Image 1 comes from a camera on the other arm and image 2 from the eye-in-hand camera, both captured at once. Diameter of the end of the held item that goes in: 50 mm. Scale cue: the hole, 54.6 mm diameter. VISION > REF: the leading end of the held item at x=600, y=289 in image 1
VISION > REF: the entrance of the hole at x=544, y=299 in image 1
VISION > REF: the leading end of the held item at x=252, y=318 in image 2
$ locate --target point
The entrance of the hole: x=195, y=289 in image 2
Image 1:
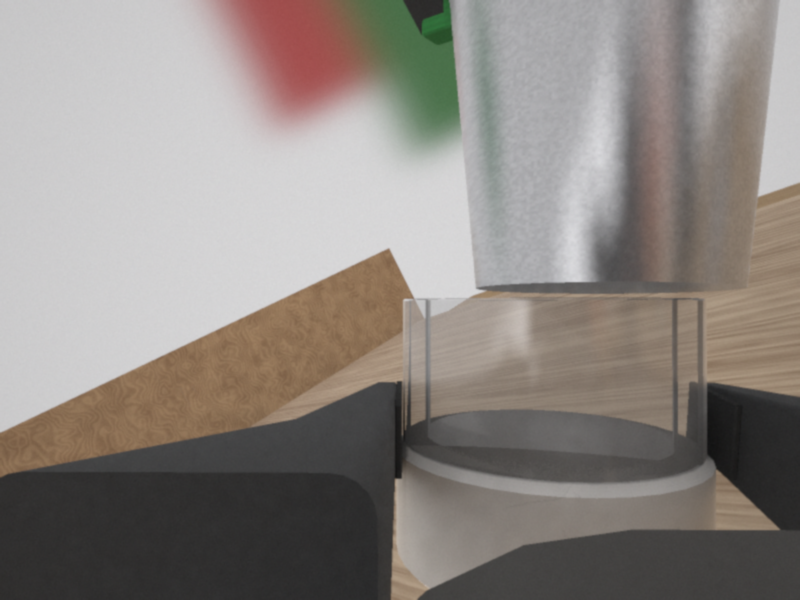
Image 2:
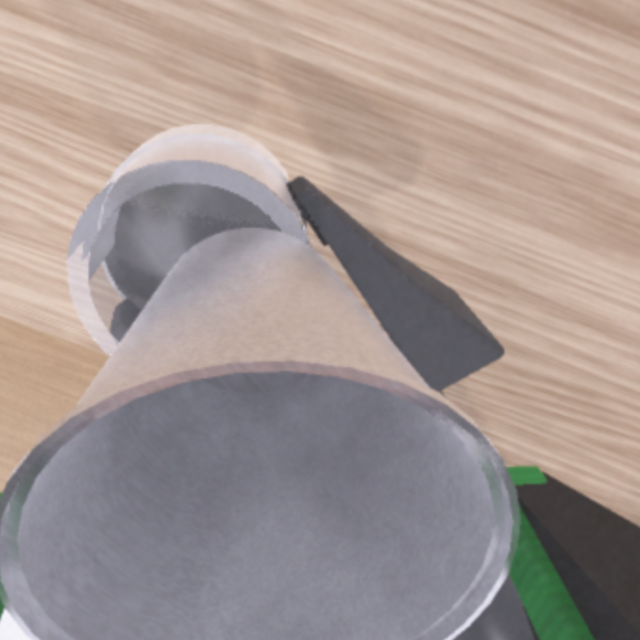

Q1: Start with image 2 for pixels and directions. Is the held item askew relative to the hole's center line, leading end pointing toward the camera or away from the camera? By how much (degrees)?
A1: Away, 1.2 deg
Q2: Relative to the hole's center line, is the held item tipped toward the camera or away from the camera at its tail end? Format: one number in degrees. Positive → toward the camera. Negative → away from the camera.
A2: +1.2
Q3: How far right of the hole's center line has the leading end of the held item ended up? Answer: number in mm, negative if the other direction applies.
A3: +16
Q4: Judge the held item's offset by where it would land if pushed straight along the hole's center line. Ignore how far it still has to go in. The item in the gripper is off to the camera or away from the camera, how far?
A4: Away from the camera, 7 mm.
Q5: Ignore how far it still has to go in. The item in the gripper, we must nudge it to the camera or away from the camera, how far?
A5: To the camera, 7 mm.
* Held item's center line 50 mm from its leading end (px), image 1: x=601, y=44
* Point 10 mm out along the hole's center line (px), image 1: x=544, y=255
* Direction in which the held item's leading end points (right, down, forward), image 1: [-0.01, 1.00, -0.03]
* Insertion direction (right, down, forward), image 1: [0.00, 1.00, -0.01]
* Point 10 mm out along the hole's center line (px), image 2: x=192, y=306
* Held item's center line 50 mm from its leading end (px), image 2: x=258, y=443
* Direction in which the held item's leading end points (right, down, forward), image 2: [-0.07, -0.49, 0.87]
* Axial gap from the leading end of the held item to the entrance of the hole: 2 mm
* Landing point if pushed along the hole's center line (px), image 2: x=252, y=315
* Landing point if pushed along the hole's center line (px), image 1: x=600, y=298
